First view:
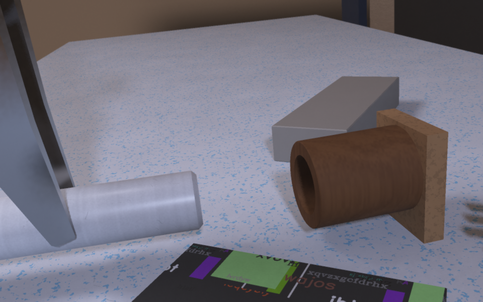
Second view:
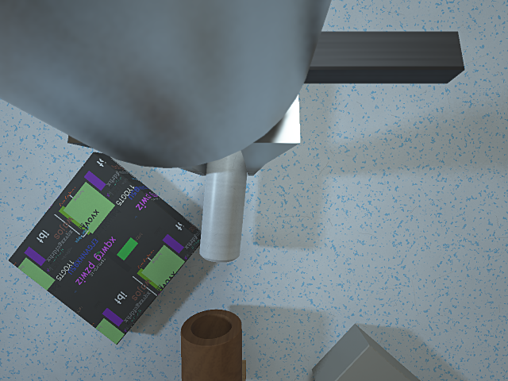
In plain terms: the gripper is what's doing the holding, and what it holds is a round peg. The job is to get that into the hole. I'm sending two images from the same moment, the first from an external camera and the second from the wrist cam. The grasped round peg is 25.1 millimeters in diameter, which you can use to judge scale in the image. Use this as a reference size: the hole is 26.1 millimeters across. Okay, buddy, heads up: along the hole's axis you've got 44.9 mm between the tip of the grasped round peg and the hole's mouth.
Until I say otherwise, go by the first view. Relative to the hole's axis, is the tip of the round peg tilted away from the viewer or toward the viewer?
Toward

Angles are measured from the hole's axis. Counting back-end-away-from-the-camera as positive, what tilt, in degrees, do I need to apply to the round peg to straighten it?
-5 degrees

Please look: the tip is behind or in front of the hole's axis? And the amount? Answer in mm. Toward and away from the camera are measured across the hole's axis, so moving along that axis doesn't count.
Behind, 4.8 mm

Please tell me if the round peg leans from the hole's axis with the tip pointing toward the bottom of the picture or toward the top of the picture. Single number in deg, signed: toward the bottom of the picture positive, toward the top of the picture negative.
2

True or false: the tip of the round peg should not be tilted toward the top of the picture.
False

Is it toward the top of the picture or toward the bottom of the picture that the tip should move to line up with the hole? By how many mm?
Down, 2.2 mm

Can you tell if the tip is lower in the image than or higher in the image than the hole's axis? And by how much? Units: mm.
Higher, 2.2 mm
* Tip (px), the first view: [199, 199]
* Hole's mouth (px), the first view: [304, 184]
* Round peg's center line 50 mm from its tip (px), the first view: [79, 217]
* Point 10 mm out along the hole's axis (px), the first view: [282, 189]
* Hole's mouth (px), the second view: [211, 325]
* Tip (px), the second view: [219, 256]
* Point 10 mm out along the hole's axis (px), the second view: [211, 310]
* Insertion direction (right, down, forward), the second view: [0.00, 1.00, 0.06]
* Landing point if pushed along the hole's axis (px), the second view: [220, 325]
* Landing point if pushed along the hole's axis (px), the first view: [300, 180]
